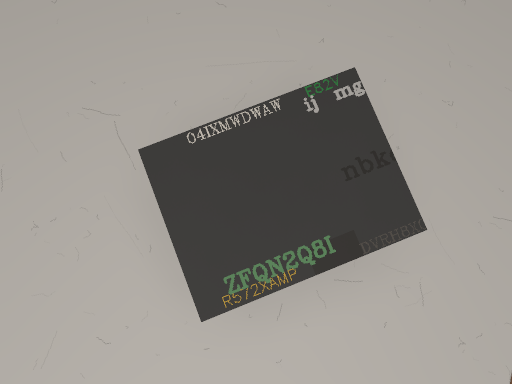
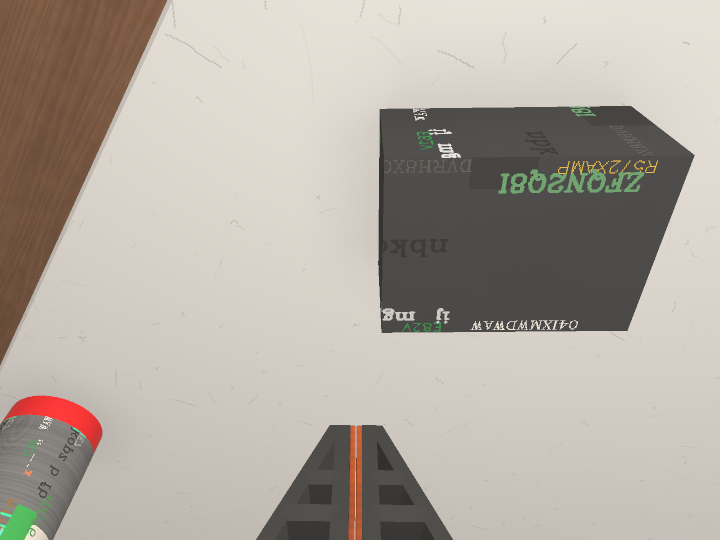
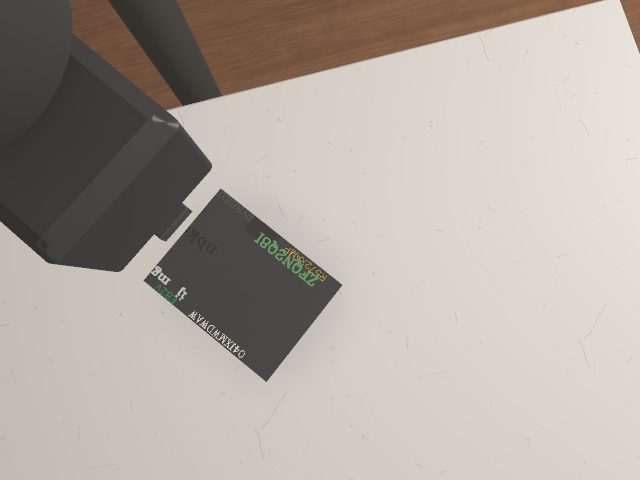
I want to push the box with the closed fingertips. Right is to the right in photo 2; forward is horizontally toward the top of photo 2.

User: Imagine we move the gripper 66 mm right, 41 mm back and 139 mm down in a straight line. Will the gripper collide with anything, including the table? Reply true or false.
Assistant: true
